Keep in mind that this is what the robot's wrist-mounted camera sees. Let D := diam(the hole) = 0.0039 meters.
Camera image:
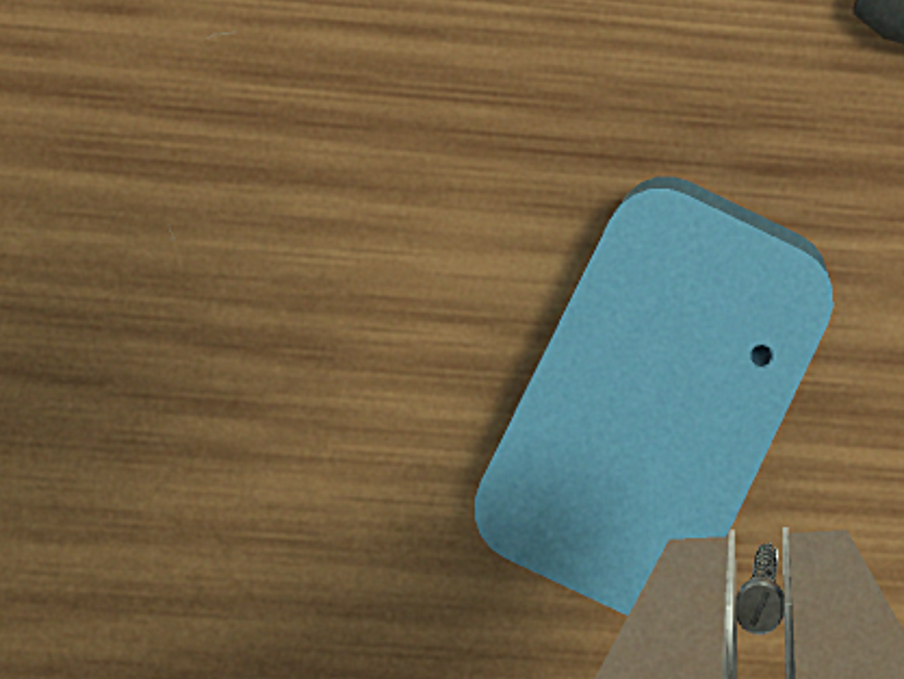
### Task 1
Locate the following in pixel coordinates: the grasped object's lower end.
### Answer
(767, 555)
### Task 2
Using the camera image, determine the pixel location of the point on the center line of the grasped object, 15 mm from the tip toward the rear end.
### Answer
(762, 588)
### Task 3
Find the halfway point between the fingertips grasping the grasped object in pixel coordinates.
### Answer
(760, 601)
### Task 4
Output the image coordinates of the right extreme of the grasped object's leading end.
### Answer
(778, 554)
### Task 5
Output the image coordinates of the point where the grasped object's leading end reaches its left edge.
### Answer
(755, 555)
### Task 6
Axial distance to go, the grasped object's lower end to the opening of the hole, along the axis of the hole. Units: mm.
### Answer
Hard to tell when looking along the axis: roughly 79 to 109 mm. A side view would settle it.
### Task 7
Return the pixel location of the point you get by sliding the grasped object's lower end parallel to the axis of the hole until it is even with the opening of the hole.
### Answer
(763, 385)
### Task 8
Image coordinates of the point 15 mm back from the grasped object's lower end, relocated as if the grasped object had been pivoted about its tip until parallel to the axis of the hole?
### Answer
(768, 602)
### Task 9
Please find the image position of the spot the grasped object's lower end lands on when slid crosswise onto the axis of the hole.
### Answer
(764, 513)
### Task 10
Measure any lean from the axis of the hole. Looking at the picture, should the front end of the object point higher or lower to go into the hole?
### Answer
higher
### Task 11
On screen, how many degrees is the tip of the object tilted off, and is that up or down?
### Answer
6°, down
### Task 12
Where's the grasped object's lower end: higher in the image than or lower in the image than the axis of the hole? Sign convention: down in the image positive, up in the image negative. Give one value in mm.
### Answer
5.3
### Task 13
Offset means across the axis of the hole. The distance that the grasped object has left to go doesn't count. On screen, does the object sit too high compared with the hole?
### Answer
No
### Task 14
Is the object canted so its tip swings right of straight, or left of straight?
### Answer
Right
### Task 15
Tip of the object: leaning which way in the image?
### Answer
Right
